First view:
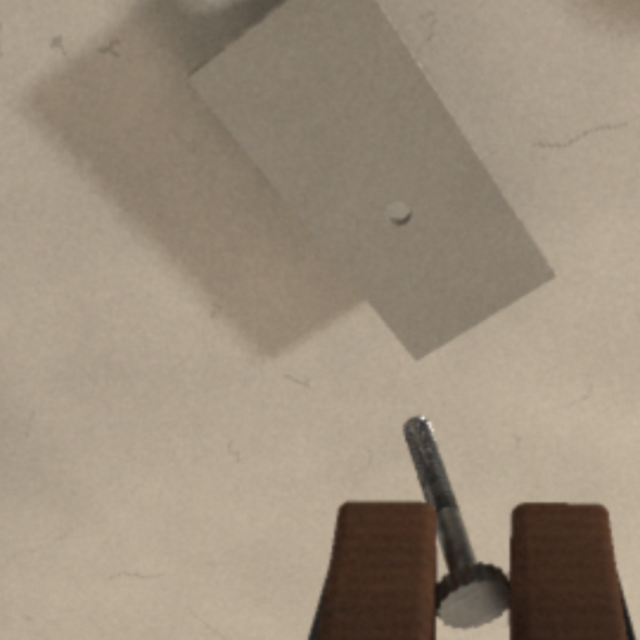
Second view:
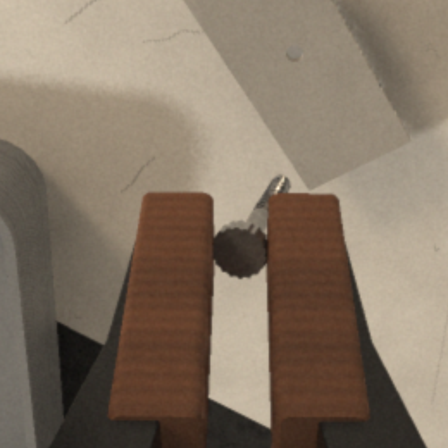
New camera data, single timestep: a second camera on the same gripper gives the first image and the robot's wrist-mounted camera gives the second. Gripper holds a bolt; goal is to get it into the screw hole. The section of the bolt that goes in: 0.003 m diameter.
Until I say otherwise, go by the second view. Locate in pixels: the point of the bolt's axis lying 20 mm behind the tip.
[246, 240]
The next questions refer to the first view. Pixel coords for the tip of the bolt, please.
[416, 426]
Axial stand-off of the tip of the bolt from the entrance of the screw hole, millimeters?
49.0 mm
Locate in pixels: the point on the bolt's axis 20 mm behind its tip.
[464, 572]
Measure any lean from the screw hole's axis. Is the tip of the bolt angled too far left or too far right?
Too far left
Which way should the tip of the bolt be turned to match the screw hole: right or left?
Right
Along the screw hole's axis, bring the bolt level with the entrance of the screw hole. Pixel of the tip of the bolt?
[398, 209]
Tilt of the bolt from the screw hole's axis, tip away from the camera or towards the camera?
Towards
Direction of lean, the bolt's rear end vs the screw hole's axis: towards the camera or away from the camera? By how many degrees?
Away, 9°
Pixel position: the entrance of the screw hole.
[398, 213]
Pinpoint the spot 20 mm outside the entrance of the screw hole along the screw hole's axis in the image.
[404, 289]
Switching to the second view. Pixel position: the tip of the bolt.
[281, 183]
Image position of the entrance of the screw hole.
[294, 53]
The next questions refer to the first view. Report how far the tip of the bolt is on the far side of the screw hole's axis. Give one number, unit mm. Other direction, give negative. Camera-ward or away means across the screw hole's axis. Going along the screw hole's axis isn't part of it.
-0.6
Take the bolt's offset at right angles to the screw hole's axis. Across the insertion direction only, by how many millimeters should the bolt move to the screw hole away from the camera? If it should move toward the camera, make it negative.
+0.6 mm
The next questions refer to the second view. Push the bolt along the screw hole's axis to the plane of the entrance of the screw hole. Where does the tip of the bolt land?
[294, 56]
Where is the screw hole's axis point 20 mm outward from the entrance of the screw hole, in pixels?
[290, 97]
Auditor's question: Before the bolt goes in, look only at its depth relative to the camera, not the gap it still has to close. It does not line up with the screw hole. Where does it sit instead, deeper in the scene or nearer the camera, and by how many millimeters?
Deeper in the scene, 0.6 mm
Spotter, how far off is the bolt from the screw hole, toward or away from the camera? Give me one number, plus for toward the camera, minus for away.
-0.6 mm
